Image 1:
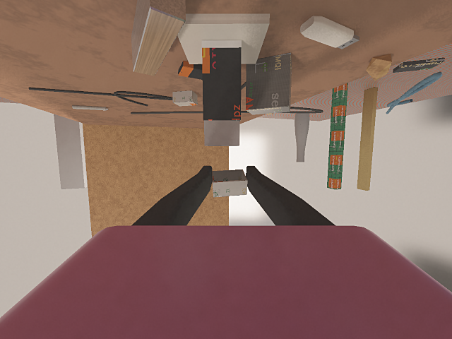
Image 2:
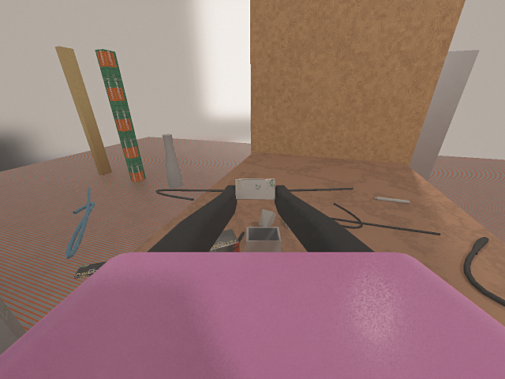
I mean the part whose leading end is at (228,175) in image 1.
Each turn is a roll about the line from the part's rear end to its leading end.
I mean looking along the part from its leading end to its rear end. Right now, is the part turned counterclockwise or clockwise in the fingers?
counterclockwise

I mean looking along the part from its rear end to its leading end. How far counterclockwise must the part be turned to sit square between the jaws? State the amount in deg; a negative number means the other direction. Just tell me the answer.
6

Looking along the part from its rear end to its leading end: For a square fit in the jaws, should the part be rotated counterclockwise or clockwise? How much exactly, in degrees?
6 deg counterclockwise
